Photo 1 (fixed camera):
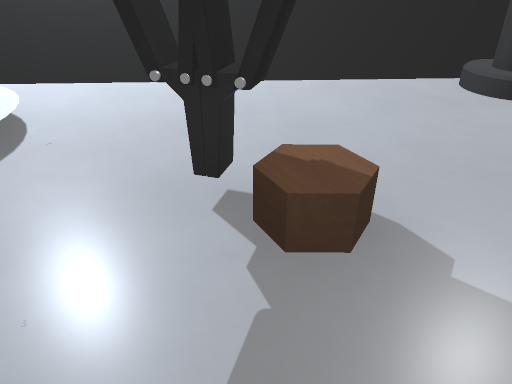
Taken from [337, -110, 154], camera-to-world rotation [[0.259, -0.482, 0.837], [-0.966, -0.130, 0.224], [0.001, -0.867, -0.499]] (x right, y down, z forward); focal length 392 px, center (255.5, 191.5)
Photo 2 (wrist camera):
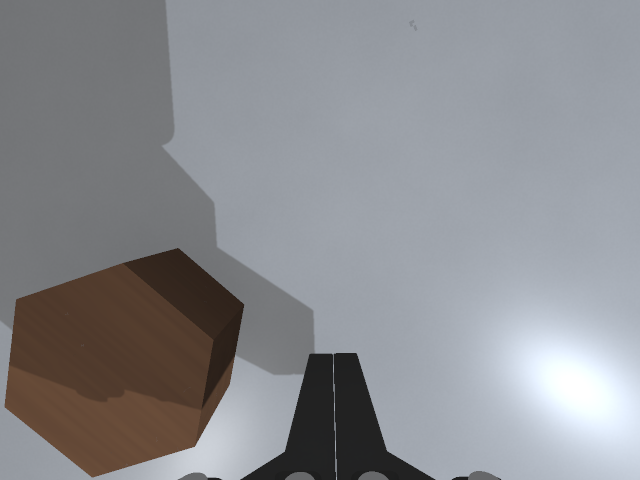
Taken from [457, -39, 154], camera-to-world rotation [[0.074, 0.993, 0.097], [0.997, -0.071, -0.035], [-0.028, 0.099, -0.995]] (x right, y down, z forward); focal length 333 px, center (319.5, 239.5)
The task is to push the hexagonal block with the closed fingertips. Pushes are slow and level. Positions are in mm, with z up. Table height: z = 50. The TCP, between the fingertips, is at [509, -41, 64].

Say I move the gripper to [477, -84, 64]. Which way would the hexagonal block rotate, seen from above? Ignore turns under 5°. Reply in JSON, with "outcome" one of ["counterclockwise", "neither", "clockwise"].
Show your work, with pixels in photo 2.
The push goes from [334, 388] to [173, 288].
In photo 2, it goes mostly left.
The center of mass is at [140, 348].
The push's line passes above the center of mass.
Pushing left, above the center of mass, turns it counterclockwise.
Answer: {"outcome": "counterclockwise"}
